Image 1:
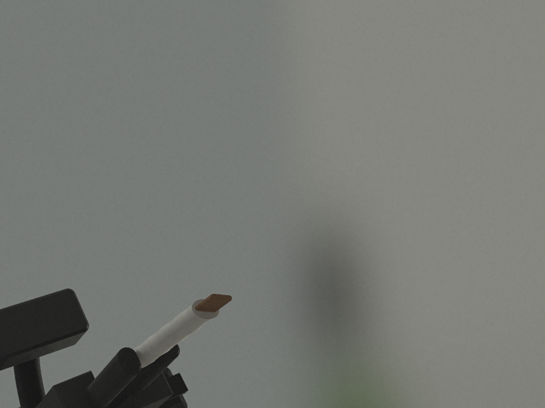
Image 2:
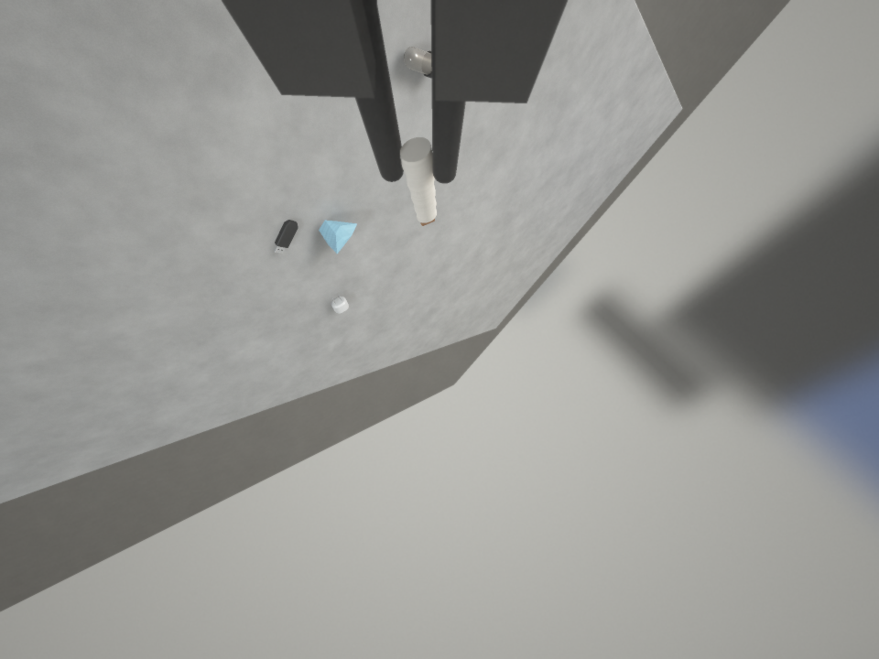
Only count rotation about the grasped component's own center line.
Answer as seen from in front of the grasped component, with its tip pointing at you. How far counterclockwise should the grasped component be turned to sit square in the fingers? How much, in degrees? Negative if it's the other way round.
+24
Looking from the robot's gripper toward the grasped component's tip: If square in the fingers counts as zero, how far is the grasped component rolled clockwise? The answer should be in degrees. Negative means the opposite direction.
-24
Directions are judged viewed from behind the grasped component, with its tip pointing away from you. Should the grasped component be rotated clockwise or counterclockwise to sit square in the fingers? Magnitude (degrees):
clockwise, 24°
